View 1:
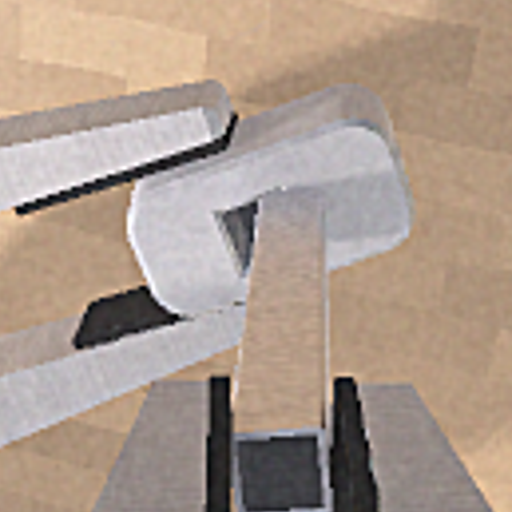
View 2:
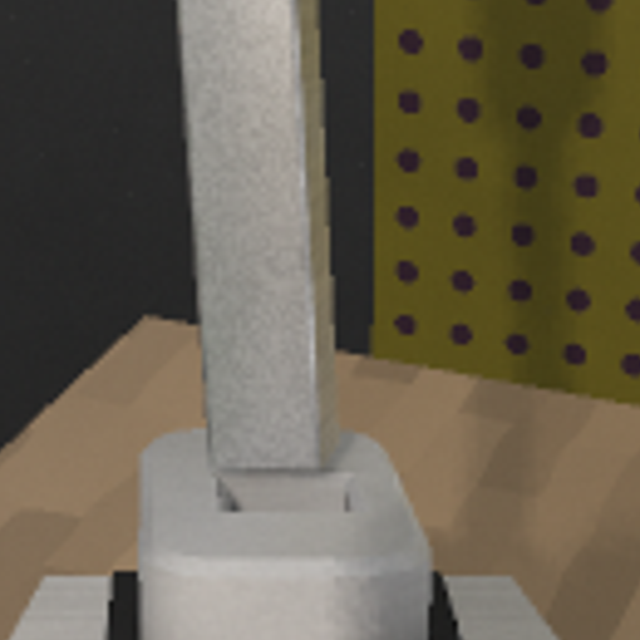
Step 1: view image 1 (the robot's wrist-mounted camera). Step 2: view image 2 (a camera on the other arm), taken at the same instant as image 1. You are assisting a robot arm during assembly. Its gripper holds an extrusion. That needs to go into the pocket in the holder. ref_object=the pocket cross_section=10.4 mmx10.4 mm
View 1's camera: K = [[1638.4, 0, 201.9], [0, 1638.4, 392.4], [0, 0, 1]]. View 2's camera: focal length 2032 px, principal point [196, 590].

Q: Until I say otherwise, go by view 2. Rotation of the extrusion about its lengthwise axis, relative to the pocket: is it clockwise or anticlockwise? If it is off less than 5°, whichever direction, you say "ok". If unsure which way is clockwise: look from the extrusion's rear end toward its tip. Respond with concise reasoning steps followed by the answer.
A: Across its tip, its midline runs from [220, 456] to [331, 455]
Matched to the pocket, that would run from [218, 459] to [332, 451]
So it's rolled about 15° clockwise
Answer: Clockwise

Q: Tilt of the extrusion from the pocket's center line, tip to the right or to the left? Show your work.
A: Tip at [275, 455]
30 mm back along its center line: [254, 107]
If it were straight, that would be at [278, 106]
The difference has a component of 24.5 px to the left
At about 11.99 px/mm, that's 24.5 / 11.99 = 2.0 mm
Its rear end leans asin(2.0 / 30) = 4° that way, so its tip points to the right
Answer: Right

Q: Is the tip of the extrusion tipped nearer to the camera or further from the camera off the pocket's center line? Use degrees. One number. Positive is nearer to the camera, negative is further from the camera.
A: 0

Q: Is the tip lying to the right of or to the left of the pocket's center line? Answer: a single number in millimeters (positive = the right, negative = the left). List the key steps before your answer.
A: Tip at [275, 455], pocket at [289, 491]
Gap along the axis ≈ 1.8 mm
Pushed straight in, it lands at [275, 474]
Its miss has a component of 14.2 px to the left
Scale that way ≈ 11.51 px/mm
Offset = 14.2 / 11.51 = 1.2 mm
Answer: -1.2

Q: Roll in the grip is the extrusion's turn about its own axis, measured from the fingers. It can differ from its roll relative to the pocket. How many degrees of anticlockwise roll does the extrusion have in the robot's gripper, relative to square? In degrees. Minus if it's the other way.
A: 7

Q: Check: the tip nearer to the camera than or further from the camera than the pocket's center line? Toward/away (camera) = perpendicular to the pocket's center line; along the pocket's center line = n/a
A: Further

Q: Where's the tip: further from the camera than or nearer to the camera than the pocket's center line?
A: Further
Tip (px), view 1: [293, 220]
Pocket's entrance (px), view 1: [261, 233]
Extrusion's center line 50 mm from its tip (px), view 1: [288, 322]
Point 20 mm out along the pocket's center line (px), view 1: [260, 277]
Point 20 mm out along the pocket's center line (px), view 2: [292, 257]
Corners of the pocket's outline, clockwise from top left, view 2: [226, 476], [344, 475], [355, 507], [230, 508]
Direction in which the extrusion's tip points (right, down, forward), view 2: [0.07, 0.95, 0.31]
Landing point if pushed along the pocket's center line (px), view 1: [293, 216]

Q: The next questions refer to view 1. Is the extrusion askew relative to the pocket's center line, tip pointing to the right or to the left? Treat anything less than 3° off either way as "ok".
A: ok

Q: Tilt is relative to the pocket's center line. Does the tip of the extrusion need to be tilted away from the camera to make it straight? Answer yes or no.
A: no
